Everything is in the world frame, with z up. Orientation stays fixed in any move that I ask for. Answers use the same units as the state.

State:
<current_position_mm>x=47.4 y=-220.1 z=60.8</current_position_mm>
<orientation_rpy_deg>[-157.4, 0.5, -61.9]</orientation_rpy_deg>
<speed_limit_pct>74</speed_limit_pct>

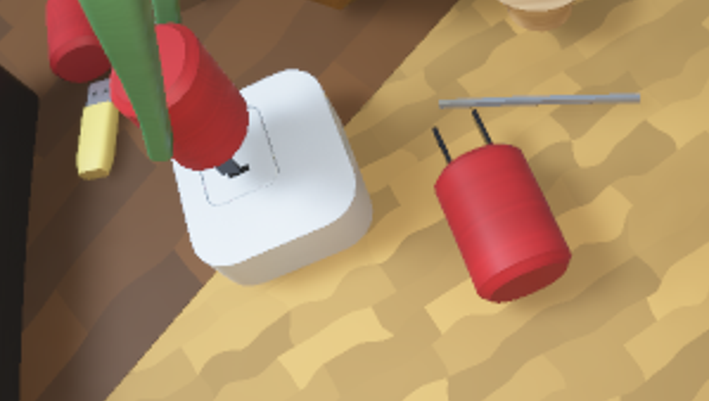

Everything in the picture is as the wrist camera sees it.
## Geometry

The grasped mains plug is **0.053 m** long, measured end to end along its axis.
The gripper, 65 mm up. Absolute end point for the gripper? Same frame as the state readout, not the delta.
x=47.4 y=-220.1 z=125.8
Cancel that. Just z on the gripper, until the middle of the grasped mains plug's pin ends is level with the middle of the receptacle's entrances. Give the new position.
x=47.4 y=-220.1 z=59.8
